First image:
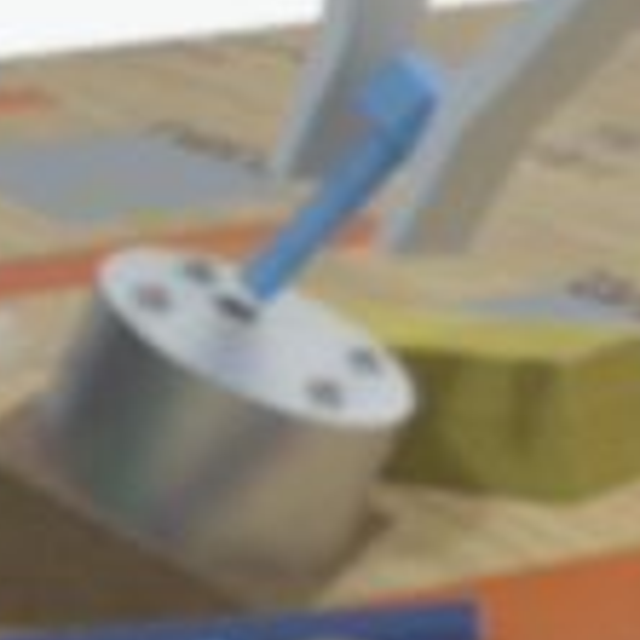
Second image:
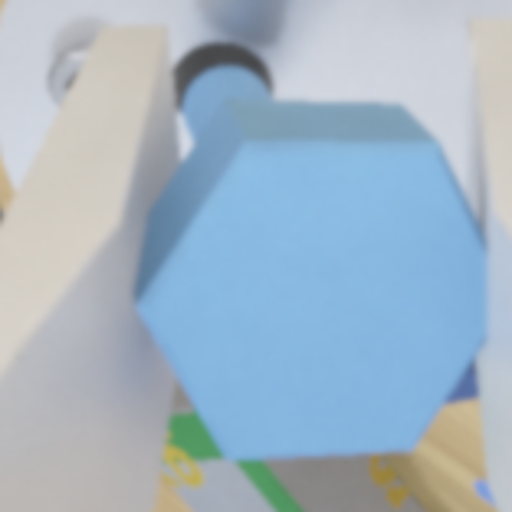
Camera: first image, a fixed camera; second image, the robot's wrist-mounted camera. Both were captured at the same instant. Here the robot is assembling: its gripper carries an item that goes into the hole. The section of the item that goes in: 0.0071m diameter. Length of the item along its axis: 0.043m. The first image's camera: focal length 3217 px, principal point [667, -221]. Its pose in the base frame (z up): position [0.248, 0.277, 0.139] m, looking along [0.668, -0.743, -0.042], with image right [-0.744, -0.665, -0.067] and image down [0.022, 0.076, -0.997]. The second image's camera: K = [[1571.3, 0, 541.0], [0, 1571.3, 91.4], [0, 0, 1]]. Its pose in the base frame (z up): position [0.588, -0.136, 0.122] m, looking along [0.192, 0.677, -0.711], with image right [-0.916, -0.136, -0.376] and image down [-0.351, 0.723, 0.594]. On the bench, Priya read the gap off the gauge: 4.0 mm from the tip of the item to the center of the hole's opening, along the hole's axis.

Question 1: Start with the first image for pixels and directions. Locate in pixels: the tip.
[251, 288]
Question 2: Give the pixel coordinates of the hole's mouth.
[236, 308]
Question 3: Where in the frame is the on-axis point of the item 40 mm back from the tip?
[428, 105]
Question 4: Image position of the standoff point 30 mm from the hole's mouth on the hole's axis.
[316, 140]
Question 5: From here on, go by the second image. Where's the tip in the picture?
[227, 109]
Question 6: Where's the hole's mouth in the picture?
[222, 87]
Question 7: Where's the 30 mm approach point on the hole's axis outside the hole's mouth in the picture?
[185, 306]
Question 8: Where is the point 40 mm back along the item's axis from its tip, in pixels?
[323, 284]
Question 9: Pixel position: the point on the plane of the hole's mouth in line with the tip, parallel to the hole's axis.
[231, 85]
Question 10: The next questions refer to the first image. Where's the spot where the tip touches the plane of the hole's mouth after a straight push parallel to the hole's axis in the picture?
[240, 311]
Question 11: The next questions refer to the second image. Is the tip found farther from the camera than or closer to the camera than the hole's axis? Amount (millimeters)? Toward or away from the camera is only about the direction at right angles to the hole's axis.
closer, 0.3 mm
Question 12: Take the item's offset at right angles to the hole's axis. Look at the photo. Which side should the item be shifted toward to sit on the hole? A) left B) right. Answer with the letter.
A
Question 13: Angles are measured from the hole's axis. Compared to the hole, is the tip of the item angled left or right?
Left.
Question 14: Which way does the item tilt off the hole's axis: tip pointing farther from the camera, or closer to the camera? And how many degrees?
farther, 17 deg
